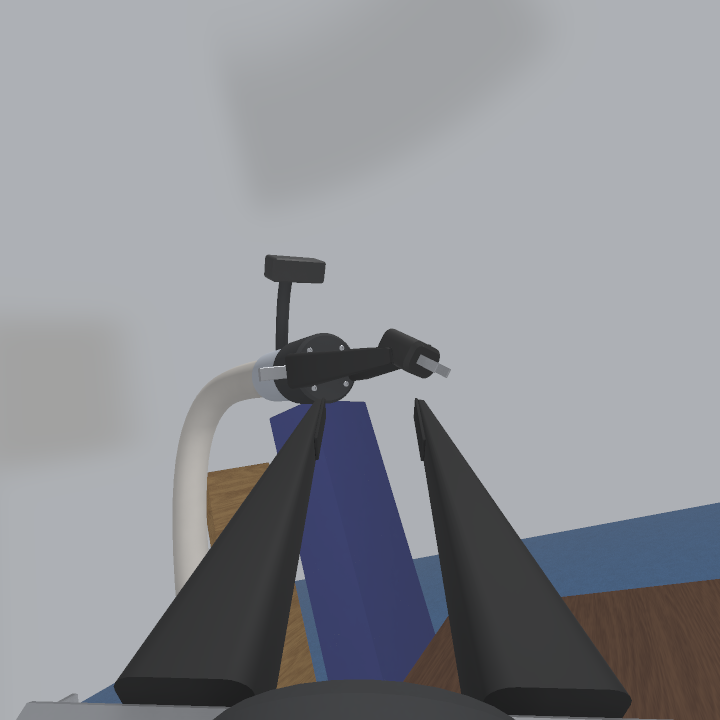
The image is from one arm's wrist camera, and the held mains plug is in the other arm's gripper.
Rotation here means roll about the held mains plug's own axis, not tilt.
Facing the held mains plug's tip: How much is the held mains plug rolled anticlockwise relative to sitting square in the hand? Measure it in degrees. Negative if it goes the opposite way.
-22
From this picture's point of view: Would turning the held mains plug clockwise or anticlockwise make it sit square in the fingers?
Anticlockwise
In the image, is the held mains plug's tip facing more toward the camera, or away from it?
Toward
